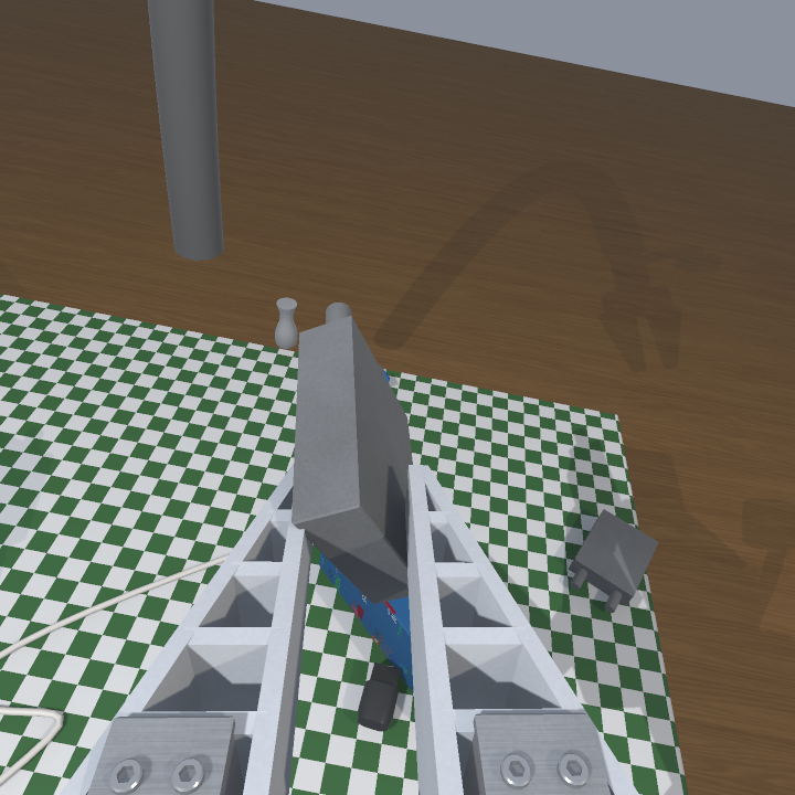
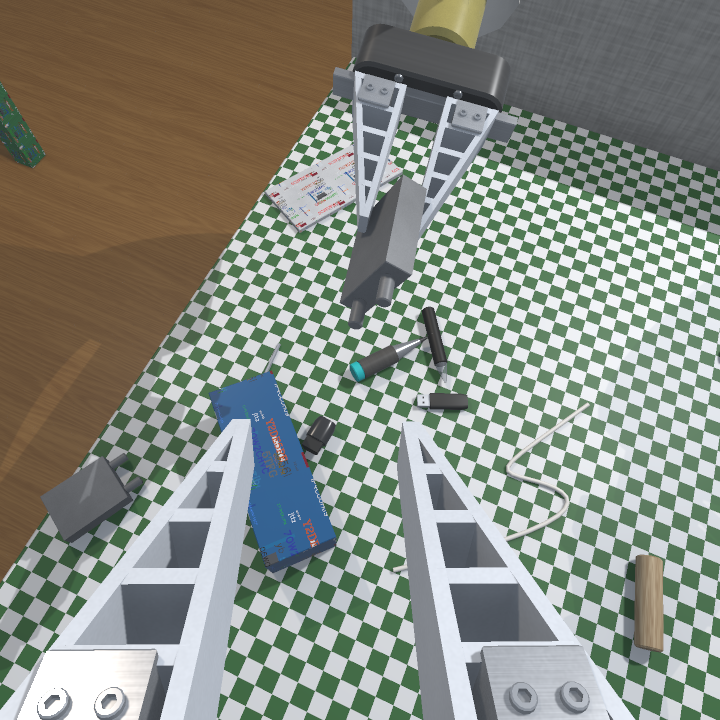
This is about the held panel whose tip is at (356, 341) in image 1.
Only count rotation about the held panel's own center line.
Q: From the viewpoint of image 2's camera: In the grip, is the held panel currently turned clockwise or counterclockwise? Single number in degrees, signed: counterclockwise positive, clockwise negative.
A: -23
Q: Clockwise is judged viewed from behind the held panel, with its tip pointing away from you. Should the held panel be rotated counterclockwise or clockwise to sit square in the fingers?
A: Clockwise
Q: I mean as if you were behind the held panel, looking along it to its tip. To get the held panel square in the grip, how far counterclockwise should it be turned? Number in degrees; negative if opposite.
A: -23
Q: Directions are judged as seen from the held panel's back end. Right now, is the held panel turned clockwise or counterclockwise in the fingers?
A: Counterclockwise
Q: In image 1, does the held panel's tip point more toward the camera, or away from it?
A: Away
